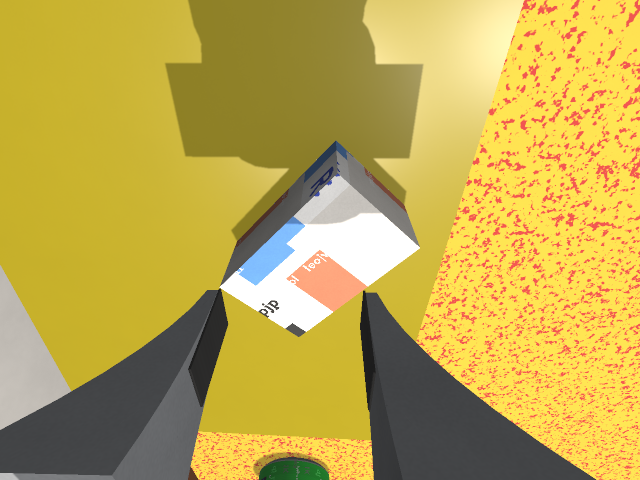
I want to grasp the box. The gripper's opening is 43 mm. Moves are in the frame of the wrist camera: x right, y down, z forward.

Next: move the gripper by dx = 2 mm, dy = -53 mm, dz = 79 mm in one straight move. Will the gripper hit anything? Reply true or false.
true
